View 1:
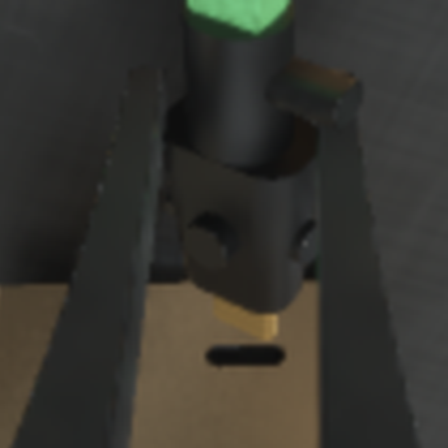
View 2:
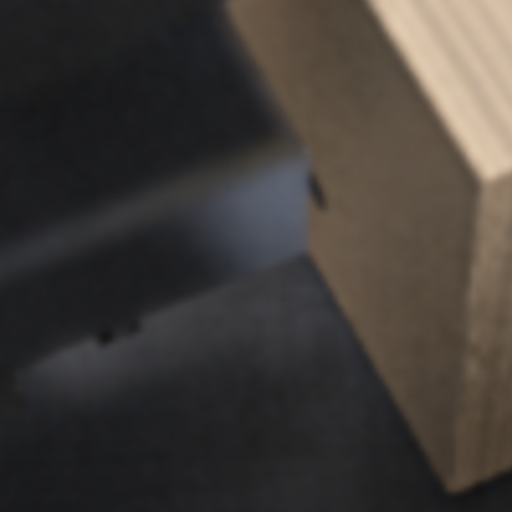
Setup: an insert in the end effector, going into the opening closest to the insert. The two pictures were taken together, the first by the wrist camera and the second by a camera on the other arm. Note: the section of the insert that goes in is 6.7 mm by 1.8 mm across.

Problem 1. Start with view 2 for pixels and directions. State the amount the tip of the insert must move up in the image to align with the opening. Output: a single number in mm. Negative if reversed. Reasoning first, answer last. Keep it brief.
Tip at [232, 185], opening at [303, 170]
Gap along the axis ≈ 6.0 mm
Pushed straight in, it lands at [303, 157]
Its miss has a component of 12.1 px up in the image
Scale that way ≈ 13.36 px/mm
Offset = 12.1 / 13.36 = 0.9 mm
=> -0.9

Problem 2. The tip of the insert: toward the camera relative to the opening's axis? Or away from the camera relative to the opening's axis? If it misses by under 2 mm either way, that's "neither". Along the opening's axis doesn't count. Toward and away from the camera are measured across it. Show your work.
View 2: tip at [232, 185], opening at [303, 170]
View 1: tip at [244, 323], opening at [245, 355]
Let g be the gap along the axis, d the offset away from view 2's camera, and s the offset downward in view 2
s ≈ -0.9 mm
In view 2 it looks 5.5 mm out along the axis: 0.97 g + 0.25 d = 5.5
In view 1 it looks 0.0 mm across the axis (right is positive): 0.58 d - 0.82 s = 0.0
Solving: g = 6.0 mm, d = -1.3 mm
=> neither

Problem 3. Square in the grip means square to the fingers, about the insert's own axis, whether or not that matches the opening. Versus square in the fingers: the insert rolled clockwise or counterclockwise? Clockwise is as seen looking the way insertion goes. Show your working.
Across its tip, its midline runs from [215, 143] to [248, 227]
Square in the fingers, that would run from [213, 152] to [251, 219]
So it's rolled about 31° clockwise
=> Clockwise

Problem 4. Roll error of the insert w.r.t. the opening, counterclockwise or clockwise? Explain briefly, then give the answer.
Across its tip, its midline runs from [215, 143] to [248, 227]
Matched to the opening, that would run from [214, 153] to [250, 218]
So it's rolled about 33° clockwise
=> Clockwise
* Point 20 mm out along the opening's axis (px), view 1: [241, 200]
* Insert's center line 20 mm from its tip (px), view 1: [241, 160]
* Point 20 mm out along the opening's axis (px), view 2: [65, 264]
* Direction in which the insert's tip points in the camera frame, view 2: [0.90, -0.41, 0.18]
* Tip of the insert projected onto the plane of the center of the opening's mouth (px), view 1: [245, 367]
